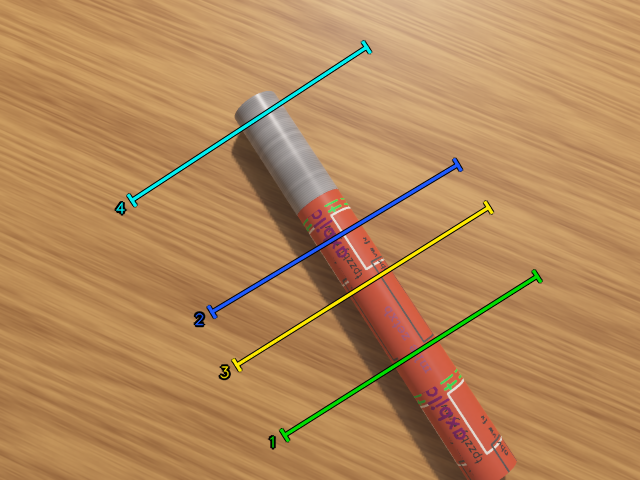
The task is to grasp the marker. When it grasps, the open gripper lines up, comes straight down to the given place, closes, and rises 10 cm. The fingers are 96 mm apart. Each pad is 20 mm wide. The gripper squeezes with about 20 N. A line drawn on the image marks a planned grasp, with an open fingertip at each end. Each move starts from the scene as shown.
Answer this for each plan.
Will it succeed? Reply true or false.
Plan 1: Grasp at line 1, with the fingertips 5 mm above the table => true
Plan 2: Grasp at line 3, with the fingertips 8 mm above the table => true
